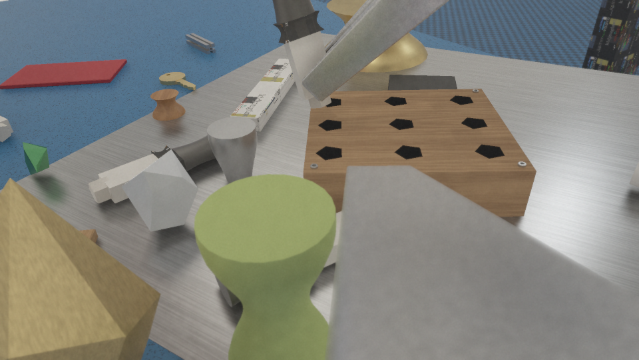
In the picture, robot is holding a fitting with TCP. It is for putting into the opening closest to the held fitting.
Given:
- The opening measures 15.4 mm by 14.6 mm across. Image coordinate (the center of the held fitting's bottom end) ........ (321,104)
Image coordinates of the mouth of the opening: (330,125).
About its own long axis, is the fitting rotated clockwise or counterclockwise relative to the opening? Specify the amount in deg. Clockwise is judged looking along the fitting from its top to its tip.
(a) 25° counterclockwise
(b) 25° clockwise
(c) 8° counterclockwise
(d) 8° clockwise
a
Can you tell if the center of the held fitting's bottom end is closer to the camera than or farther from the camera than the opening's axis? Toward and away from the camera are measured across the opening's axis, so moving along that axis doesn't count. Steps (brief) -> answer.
Tip at (321,104), opening at (330,125)
Gap along the axis ≈ 9.7 mm
Pushed straight in, it lands at (321,118)
Its miss has a component of 6.5 px farther from the camera
Scale that way ≈ 0.73 px/mm
Offset = 6.5 / 0.73 = 8.9 mm
Final answer: farther
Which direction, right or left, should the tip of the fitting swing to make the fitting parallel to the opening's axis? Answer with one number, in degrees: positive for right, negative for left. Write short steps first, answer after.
Tip at (321,104)
50 mm back along its center line: (297,22)
If it were straight, that would be at (318,21)
The difference has a component of 21.3 px left
At about 1.78 px/mm, that's 21.3 / 1.78 = 12.0 mm
Its top leans asin(12.0 / 50) = 14° that way, so its tip points right
Final answer: -14
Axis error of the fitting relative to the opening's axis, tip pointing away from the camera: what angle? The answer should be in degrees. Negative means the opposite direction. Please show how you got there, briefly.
If it were straight, the fitting would be seen about 65° from end-on
It's seen about 73° from end-on
Its top leans 73 - 65 = 8° farther from the camera, so its tip points closer to the camera
Final answer: -8
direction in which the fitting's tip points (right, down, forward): [0.27, 0.86, 0.43]
